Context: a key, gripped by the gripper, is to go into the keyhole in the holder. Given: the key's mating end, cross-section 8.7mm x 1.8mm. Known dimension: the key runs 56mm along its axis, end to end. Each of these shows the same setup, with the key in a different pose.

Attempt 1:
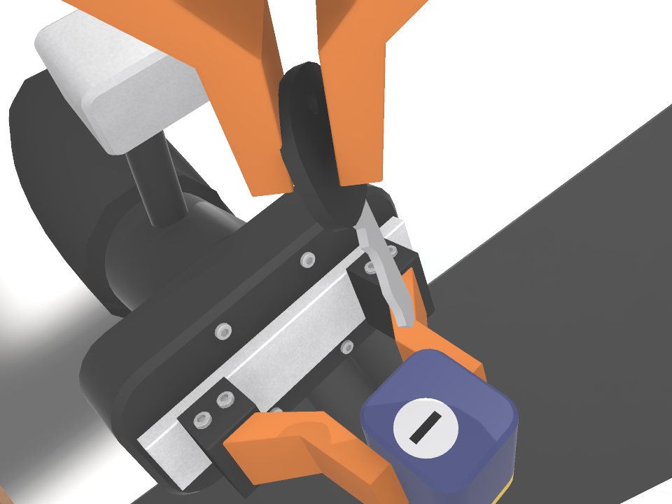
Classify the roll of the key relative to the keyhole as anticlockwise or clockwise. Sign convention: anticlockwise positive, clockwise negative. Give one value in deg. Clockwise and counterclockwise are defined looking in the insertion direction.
36.7
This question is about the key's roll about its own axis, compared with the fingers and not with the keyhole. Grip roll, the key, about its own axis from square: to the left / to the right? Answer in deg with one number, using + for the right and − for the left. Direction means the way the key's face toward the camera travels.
-13.5
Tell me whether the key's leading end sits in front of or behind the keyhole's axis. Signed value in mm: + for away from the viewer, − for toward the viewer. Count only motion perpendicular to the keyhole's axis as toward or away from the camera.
10
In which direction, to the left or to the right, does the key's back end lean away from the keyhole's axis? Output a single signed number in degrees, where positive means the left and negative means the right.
13.3
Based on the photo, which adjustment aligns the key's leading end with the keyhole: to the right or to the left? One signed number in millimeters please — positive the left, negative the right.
0
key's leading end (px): (409, 323)
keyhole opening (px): (425, 427)
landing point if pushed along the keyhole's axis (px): (419, 389)

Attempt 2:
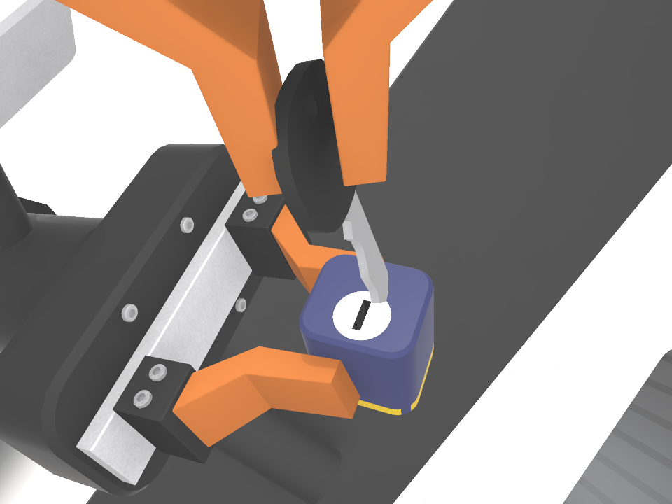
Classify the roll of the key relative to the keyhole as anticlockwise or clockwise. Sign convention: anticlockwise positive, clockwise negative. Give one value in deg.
5.0
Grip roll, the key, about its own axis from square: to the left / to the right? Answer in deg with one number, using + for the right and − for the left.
-18.3
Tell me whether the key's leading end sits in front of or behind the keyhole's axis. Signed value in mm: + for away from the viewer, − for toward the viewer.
-9
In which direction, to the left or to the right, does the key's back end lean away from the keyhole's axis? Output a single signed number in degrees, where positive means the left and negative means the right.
10.6
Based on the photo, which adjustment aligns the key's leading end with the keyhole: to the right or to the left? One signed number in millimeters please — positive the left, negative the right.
6
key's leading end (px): (383, 296)
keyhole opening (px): (361, 315)
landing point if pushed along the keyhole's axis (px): (388, 342)

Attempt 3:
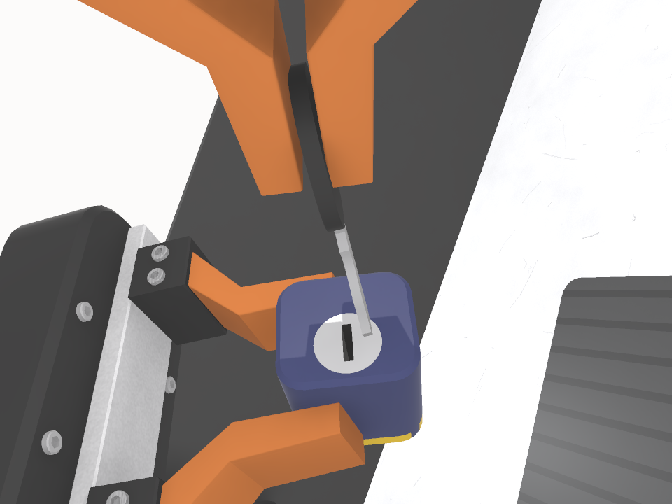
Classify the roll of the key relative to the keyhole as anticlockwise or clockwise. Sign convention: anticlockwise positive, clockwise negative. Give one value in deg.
3.9
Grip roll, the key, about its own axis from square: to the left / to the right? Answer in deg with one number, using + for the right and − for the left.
3.0
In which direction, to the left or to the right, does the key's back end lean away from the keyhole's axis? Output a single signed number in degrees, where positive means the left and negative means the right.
4.4
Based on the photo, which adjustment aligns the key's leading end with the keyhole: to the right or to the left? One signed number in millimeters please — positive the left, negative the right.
5
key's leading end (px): (367, 331)
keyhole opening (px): (347, 342)
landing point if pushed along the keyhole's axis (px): (369, 339)

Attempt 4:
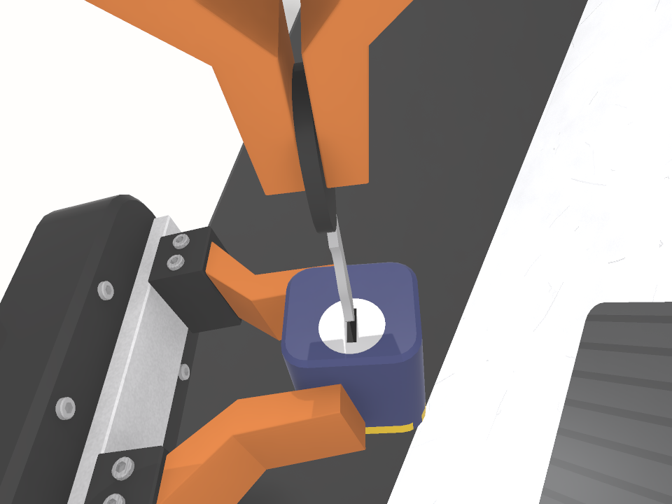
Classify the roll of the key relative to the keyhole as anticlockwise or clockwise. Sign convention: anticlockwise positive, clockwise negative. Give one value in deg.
3.5
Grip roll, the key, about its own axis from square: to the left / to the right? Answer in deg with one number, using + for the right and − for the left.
-0.1
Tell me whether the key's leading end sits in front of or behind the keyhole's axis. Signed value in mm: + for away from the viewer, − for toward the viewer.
0
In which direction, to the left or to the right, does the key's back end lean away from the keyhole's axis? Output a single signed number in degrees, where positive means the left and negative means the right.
0.3
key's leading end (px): (350, 317)
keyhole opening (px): (351, 325)
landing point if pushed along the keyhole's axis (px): (351, 324)

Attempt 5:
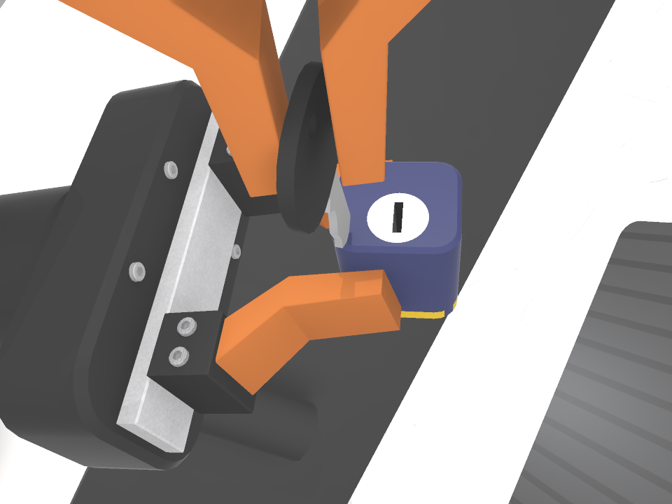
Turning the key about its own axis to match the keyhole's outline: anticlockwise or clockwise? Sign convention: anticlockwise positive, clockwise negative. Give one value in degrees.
8.6
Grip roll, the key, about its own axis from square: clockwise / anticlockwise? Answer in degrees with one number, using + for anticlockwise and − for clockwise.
-17.9
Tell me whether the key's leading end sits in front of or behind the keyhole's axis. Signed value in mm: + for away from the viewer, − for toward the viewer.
-4
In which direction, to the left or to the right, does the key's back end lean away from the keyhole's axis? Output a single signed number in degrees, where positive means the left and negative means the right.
2.0
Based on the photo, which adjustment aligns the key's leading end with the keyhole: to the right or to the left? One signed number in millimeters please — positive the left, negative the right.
-13
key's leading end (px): (344, 236)
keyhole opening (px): (397, 217)
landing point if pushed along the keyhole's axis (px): (344, 237)
